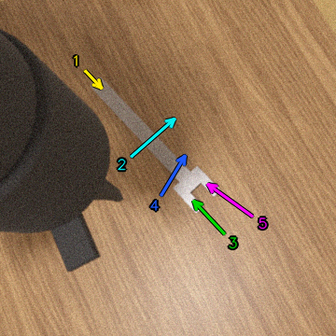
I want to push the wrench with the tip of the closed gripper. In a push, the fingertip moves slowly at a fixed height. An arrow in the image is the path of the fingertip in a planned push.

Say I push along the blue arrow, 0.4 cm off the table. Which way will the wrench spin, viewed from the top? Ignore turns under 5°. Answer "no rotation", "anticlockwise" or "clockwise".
anticlockwise
